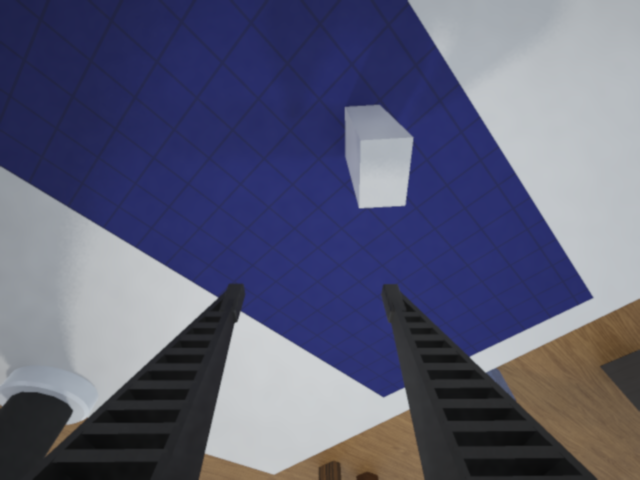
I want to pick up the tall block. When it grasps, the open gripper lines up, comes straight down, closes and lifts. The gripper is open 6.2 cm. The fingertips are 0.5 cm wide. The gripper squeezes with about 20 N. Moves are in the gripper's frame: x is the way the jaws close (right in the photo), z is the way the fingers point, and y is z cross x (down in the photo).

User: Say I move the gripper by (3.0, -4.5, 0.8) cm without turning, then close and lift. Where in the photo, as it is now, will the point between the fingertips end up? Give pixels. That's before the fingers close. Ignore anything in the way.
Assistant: (391, 189)

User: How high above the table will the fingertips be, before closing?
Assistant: 8.2 cm

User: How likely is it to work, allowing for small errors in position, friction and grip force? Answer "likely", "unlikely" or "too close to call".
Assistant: unlikely
